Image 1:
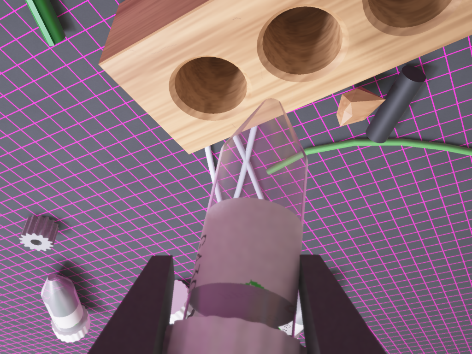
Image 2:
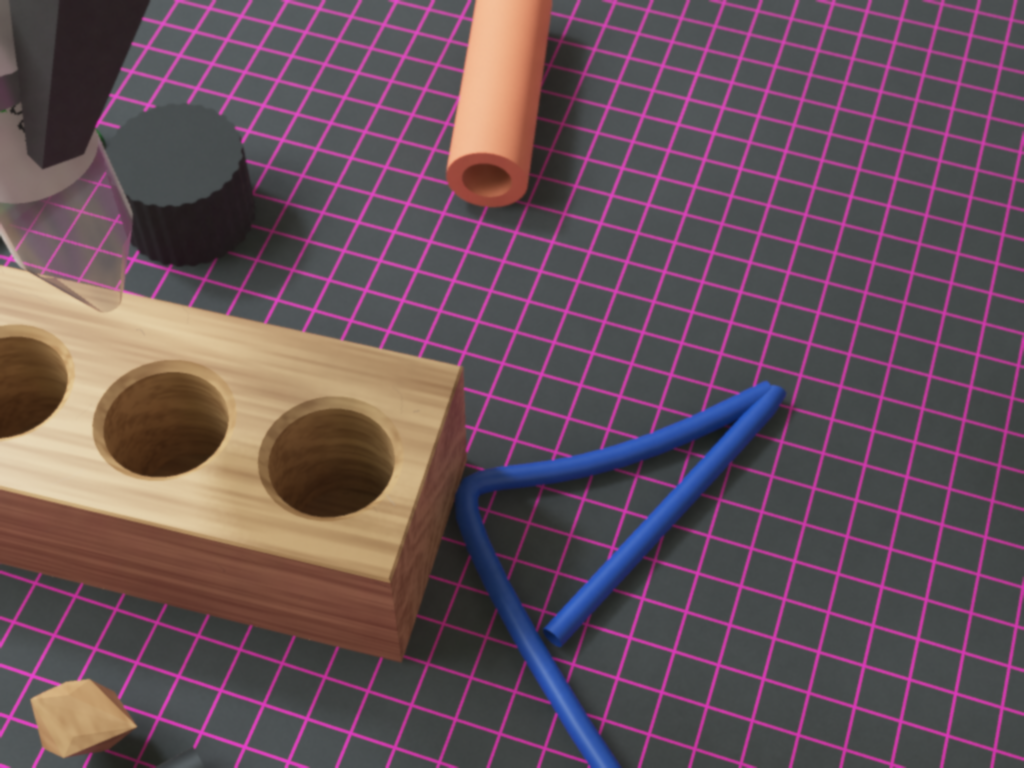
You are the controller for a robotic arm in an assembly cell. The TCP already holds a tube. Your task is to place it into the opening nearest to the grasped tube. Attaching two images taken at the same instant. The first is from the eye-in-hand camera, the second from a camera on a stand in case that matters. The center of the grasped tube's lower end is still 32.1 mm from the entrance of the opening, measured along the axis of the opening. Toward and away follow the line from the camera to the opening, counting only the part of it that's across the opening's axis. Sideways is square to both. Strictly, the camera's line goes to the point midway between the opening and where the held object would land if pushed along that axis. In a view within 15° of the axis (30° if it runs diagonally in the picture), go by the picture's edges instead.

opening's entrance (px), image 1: (302, 46)
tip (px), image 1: (271, 105)
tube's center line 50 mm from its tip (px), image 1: (250, 250)
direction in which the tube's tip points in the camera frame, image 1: [0.15, -0.79, 0.60]
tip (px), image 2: (107, 301)
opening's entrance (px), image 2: (164, 418)
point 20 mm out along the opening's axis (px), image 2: (147, 368)
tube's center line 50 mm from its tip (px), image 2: (19, 127)
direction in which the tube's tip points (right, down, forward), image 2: [0.11, 0.59, 0.80]
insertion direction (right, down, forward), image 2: [0.00, 0.55, 0.83]
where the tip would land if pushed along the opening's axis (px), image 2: (137, 386)
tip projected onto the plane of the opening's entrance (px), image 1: (270, 43)
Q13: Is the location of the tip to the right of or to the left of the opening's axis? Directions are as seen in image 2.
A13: left
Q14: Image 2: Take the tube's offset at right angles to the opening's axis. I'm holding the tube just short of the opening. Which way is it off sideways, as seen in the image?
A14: Left.
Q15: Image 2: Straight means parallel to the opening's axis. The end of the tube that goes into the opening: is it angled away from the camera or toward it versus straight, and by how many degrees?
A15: Toward the camera, 5.4°
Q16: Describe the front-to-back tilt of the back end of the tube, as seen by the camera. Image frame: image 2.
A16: Leaning away from the camera
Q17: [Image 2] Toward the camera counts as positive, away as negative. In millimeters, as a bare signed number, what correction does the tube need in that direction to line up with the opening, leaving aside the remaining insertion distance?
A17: 11
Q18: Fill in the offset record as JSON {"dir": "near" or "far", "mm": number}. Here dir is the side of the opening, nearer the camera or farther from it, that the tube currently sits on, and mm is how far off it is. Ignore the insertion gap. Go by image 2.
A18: {"dir": "far", "mm": 11}
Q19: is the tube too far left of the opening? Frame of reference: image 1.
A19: yes
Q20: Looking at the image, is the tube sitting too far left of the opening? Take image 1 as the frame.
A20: Yes
